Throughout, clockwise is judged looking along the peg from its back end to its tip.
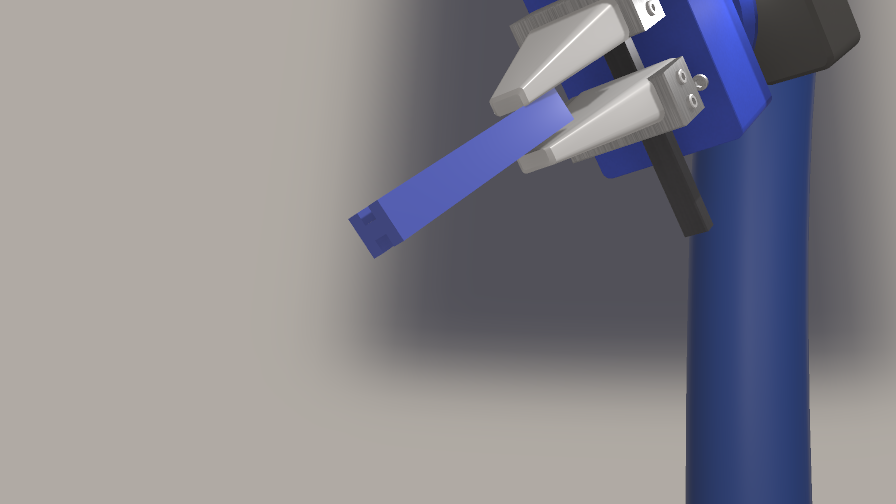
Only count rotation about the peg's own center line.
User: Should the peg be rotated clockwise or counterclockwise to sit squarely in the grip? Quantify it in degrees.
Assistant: 10.3° counterclockwise
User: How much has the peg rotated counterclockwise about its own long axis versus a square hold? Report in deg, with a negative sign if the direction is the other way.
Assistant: -10.3
